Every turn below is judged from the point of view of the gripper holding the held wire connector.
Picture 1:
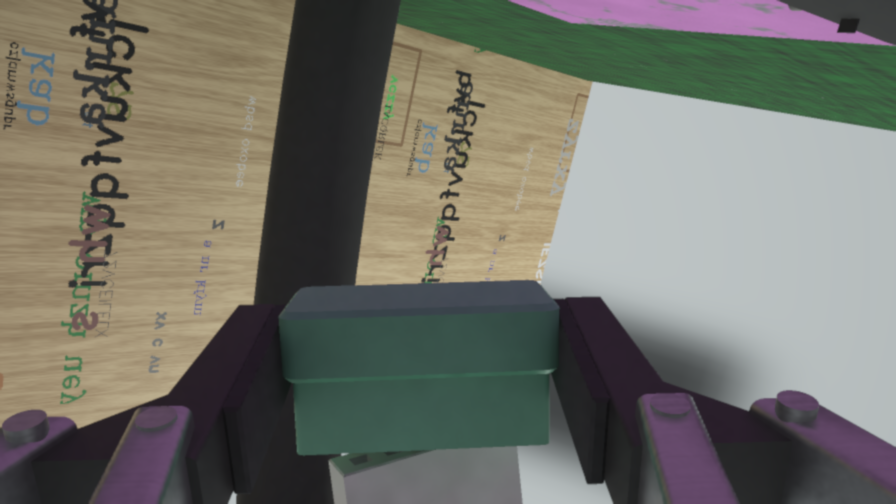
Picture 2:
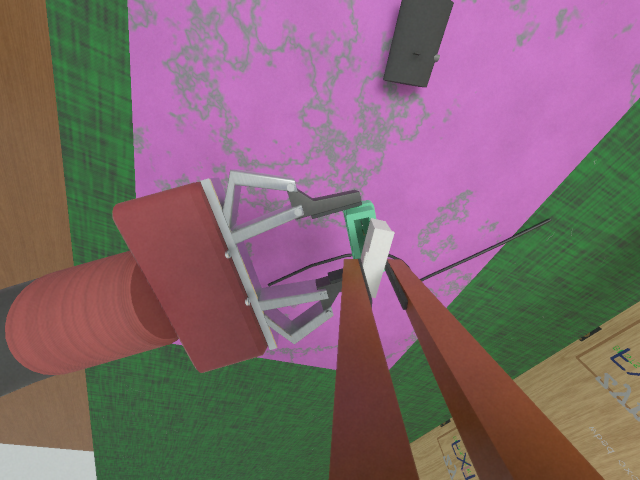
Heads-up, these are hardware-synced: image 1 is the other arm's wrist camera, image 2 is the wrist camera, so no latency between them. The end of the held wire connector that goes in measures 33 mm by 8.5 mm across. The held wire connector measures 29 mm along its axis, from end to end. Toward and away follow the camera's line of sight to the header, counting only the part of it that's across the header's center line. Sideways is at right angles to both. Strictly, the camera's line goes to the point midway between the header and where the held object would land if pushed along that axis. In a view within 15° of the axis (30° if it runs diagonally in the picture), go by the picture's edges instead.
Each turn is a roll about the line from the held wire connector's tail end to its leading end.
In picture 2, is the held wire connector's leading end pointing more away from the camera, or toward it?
Away
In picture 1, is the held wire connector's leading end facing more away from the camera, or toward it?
Toward
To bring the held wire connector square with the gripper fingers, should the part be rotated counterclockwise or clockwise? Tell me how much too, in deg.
11° counterclockwise
